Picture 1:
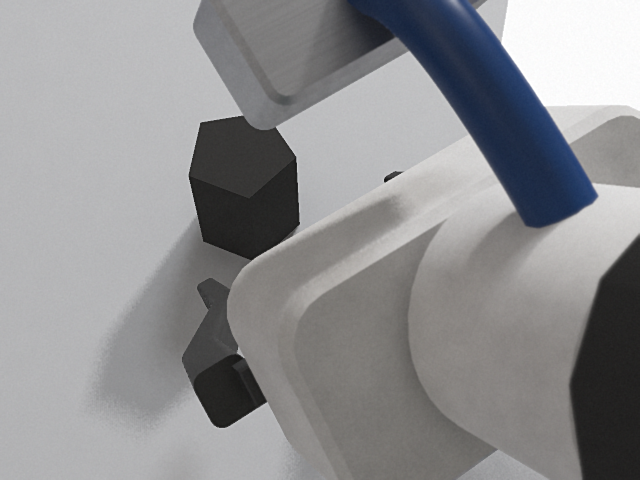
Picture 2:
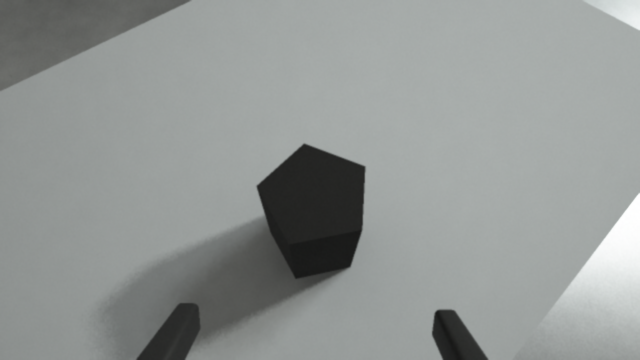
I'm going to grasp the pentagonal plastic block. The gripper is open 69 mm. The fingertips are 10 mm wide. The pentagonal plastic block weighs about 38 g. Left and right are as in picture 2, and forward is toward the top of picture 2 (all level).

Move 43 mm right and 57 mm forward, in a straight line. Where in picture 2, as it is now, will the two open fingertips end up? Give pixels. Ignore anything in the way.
(339, 155) and (524, 160)

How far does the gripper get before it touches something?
About 34 mm

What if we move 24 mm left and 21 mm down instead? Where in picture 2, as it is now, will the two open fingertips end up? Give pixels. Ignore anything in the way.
(147, 326) and (345, 331)

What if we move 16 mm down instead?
(212, 323) and (419, 329)

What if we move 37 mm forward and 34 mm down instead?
(236, 237) and (396, 241)
